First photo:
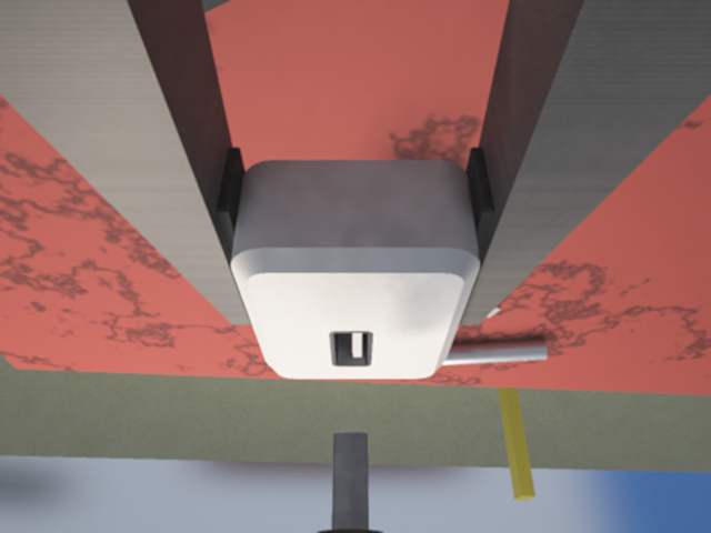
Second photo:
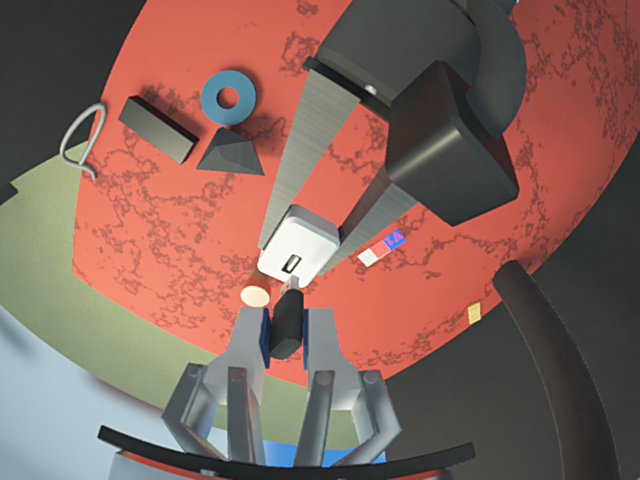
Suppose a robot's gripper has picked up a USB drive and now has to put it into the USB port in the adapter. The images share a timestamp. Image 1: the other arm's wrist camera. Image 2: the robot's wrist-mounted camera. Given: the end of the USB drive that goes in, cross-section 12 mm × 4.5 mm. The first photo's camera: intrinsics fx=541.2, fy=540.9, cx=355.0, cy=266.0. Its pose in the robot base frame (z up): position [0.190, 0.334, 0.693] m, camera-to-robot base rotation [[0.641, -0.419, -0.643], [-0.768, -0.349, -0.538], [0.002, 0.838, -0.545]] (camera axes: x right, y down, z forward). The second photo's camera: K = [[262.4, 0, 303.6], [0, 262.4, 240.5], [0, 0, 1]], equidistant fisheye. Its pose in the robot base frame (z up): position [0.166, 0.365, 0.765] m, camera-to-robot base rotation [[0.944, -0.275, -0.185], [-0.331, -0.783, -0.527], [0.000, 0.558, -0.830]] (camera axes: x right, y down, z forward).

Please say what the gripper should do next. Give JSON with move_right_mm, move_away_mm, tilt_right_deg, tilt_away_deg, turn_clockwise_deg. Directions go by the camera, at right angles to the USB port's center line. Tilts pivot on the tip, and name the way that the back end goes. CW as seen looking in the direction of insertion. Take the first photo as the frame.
{"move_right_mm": 0.0, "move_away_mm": 0.0, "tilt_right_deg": 0, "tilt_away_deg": 0, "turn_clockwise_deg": 0}

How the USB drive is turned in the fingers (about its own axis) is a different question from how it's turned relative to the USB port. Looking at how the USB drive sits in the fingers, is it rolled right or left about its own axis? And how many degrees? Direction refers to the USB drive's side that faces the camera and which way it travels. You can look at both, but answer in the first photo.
Right, 31°
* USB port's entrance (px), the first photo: (351, 350)
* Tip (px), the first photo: (351, 442)
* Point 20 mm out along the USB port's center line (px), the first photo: (350, 488)
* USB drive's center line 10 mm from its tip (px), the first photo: (350, 520)
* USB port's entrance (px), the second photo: (291, 264)
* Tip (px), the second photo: (289, 282)
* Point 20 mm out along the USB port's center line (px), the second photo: (289, 291)
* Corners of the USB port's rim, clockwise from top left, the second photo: (292, 254), (301, 258), (289, 274), (281, 270)
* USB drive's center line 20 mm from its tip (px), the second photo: (287, 314)
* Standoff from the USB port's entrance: 13.9 mm
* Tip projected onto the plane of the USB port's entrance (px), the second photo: (291, 264)
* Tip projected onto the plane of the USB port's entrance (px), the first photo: (351, 350)

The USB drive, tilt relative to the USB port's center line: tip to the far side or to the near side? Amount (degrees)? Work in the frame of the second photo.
0°
